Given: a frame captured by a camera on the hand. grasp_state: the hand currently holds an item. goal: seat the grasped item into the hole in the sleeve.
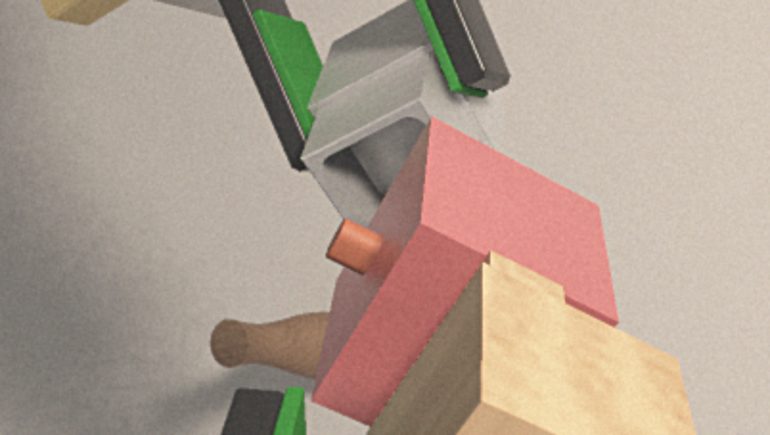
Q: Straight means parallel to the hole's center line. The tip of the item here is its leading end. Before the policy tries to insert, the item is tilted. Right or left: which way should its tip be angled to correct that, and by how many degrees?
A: Right, 2 degrees
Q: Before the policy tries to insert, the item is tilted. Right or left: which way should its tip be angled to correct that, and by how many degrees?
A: Right, 2 degrees
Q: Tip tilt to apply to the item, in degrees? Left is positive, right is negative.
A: -2°
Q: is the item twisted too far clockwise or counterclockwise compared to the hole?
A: counterclockwise
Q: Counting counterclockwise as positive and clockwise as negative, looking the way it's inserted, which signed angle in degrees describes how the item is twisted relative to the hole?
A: 32°
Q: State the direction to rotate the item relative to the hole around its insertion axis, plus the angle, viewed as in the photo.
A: clockwise, 32°
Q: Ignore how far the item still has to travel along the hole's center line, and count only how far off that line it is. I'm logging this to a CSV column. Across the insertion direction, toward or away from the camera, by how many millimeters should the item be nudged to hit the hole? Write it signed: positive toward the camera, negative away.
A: -8.7
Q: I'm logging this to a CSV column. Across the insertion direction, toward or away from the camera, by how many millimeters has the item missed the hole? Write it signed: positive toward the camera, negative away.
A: 8.7
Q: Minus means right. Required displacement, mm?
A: 11.5 mm
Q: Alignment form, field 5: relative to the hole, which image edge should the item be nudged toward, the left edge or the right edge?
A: Left edge
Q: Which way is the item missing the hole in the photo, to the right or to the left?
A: It's missing it to the right.
